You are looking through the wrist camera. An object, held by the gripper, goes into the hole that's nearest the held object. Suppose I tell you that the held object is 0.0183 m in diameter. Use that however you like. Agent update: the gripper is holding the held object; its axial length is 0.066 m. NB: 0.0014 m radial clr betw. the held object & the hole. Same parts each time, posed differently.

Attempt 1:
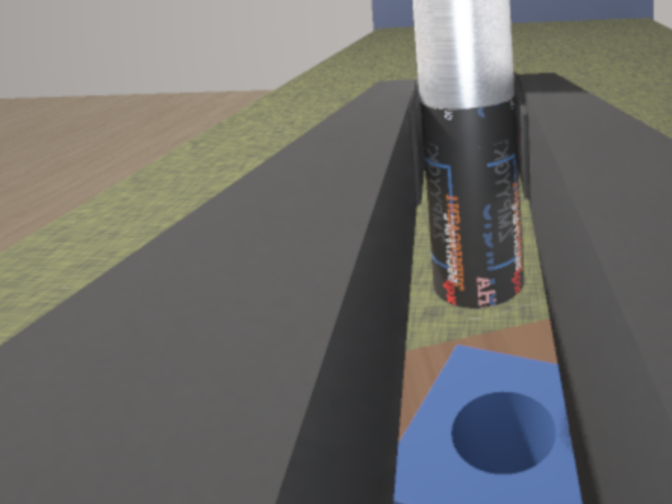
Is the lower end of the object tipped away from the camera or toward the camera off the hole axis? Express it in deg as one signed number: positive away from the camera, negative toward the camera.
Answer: 0

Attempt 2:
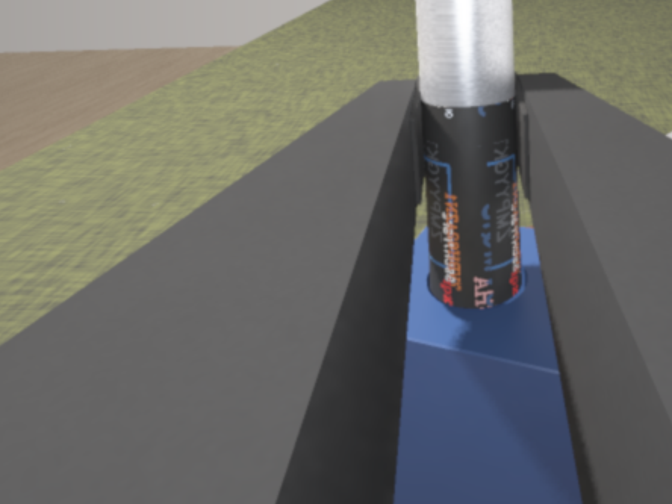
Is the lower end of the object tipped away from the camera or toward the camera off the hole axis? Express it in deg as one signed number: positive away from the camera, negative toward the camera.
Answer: -5

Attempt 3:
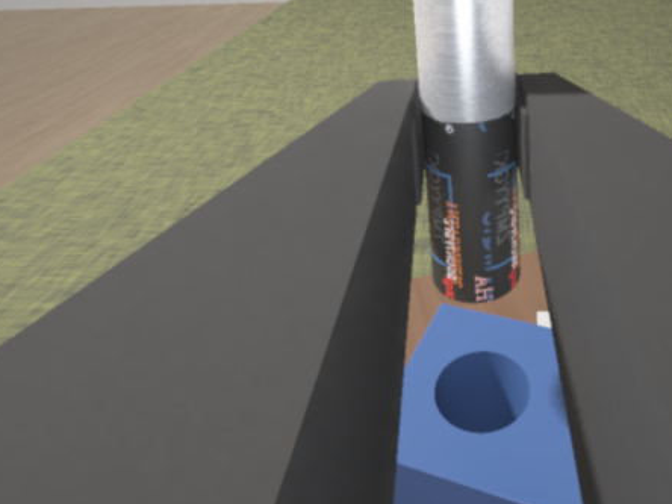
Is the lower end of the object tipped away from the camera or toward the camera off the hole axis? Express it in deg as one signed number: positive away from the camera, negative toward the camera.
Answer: 0

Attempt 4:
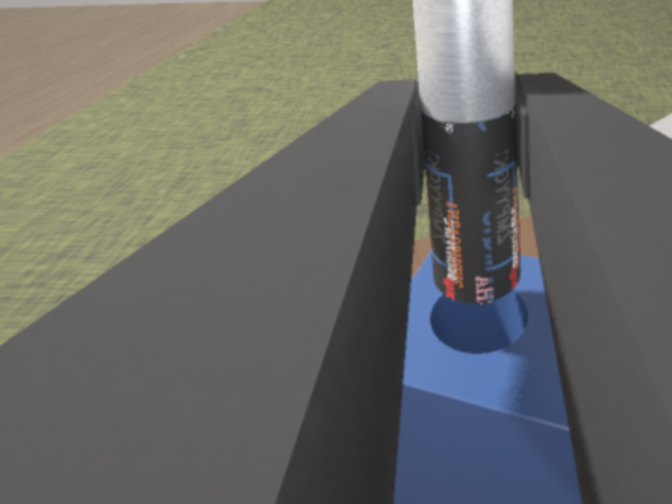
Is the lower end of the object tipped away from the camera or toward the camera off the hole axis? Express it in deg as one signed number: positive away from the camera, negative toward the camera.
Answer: 0

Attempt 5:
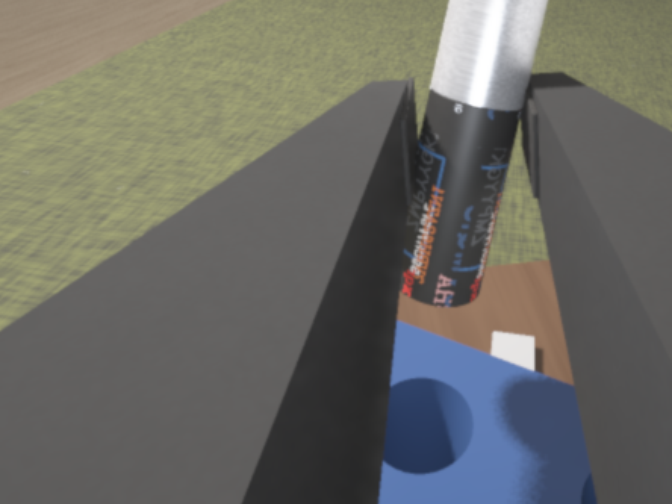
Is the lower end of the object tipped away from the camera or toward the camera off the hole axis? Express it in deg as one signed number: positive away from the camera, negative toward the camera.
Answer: -10
